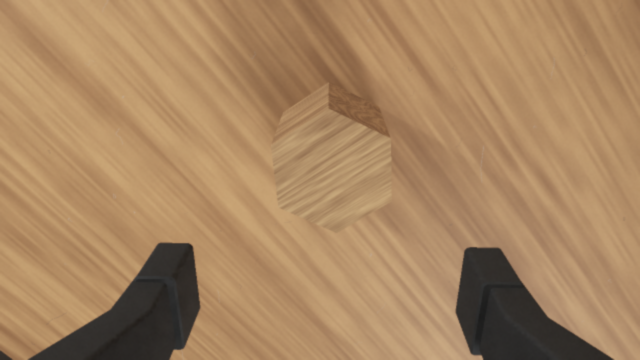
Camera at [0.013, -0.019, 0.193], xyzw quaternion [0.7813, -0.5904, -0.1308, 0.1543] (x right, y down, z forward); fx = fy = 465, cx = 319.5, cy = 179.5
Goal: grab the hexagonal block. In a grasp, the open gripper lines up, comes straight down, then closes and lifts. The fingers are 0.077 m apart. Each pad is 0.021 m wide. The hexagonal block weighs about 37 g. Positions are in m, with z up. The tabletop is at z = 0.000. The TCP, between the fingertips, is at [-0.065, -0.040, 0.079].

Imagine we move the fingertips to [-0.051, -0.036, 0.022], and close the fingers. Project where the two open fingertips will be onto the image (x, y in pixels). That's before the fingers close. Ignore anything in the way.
[230, 160] and [424, 162]

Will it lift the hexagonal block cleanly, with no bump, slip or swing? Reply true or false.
true

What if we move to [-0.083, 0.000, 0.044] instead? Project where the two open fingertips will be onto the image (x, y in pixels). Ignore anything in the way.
[109, 233] and [315, 236]
